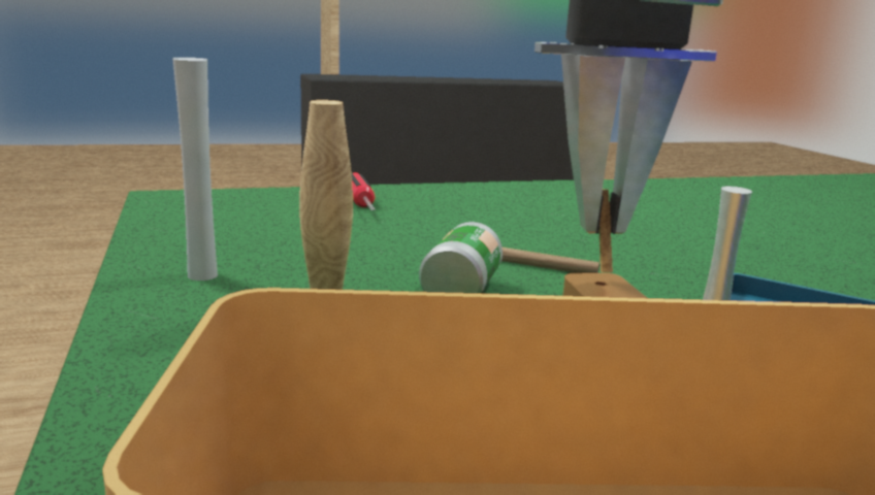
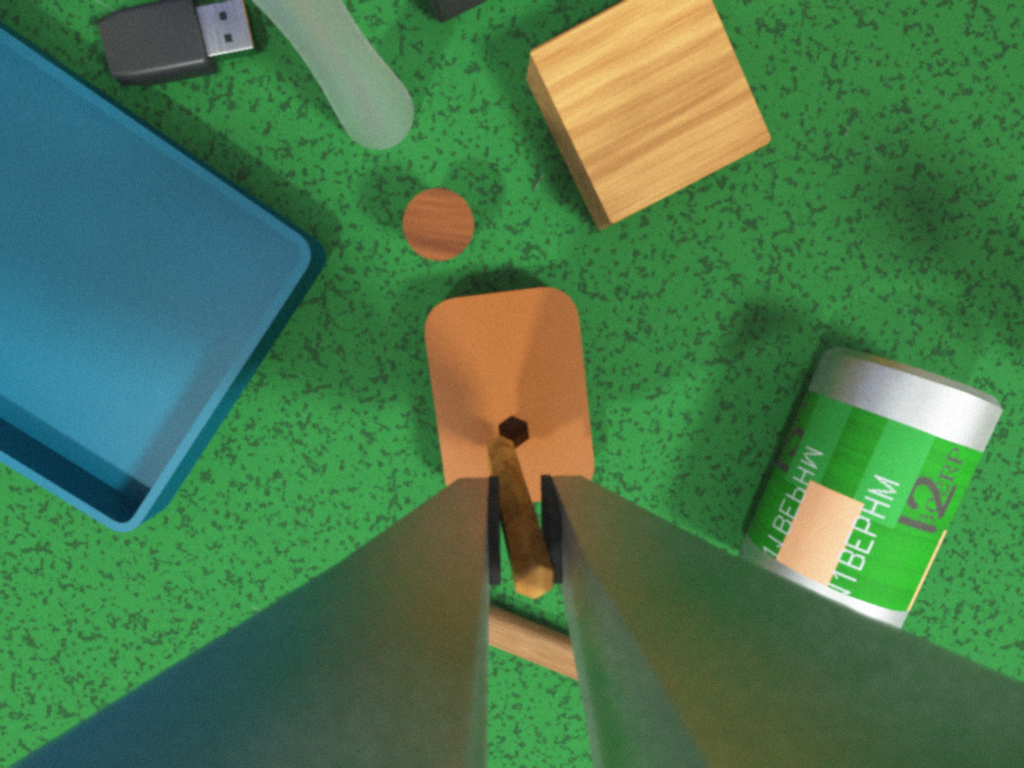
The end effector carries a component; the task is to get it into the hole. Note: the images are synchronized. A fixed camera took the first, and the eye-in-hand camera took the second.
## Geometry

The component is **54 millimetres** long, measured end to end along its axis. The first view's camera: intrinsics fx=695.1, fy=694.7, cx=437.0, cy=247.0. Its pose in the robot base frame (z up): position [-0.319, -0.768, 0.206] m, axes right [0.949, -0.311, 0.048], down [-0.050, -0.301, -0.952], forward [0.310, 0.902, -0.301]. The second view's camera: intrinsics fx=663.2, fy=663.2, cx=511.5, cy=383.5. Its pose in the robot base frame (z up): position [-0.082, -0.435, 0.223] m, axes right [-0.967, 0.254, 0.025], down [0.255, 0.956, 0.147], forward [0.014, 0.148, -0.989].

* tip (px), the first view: [606, 272]
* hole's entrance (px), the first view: [600, 283]
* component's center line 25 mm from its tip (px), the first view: [604, 234]
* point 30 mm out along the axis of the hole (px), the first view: [606, 239]
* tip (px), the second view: [499, 448]
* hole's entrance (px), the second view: [513, 432]
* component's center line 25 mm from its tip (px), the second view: [512, 498]
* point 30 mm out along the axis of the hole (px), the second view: [517, 462]
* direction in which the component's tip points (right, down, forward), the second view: [-0.13, -0.35, 0.93]
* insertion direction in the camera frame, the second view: [-0.02, -0.15, 0.99]
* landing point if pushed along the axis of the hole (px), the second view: [499, 442]
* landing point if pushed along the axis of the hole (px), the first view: [605, 282]
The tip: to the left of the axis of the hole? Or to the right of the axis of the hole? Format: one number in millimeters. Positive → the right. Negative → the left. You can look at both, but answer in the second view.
-3.8
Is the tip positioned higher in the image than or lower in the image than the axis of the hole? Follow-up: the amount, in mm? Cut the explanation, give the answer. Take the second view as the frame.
2.7 mm lower
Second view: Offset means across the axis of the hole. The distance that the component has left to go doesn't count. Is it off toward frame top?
No
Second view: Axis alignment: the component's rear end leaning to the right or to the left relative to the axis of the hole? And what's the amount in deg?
6.3° right
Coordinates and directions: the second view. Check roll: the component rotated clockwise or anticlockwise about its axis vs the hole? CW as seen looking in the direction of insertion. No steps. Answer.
clockwise
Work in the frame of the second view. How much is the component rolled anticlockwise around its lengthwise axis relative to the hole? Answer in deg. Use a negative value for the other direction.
-6.0
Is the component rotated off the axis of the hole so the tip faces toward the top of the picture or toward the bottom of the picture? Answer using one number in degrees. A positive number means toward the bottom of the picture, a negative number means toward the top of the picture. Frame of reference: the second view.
-11.9
